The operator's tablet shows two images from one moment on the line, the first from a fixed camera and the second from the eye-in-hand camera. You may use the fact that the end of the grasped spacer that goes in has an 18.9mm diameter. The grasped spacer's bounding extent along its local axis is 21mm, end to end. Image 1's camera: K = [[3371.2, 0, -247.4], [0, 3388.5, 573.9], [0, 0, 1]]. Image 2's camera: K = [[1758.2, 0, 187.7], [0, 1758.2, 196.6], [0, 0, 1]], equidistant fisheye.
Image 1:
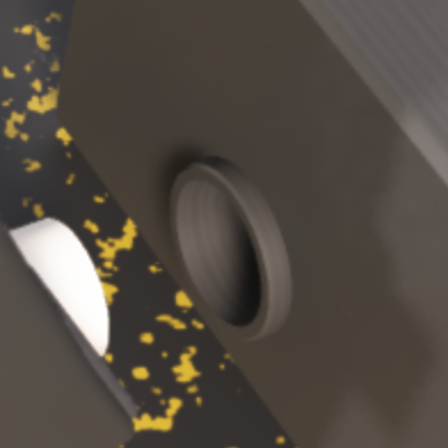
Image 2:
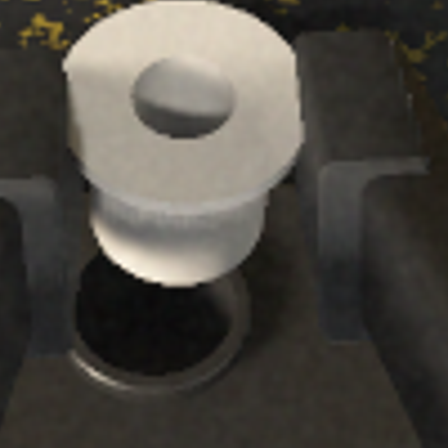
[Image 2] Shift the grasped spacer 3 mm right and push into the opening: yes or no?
No. That move goes the wrong way. Move the grasped spacer 3 mm left. Then push it straight in.
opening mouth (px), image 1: (218,253)
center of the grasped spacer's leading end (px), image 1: (69,291)
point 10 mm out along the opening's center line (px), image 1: (150,280)
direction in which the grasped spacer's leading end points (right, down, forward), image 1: [0.90, -0.34, 0.28]
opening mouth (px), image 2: (153,303)
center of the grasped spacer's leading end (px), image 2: (177,210)
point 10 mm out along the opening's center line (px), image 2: (152,259)
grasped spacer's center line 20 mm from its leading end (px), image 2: (183,99)
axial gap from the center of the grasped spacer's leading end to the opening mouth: 20 mm
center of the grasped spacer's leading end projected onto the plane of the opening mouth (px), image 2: (176,304)
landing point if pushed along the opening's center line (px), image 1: (207,237)
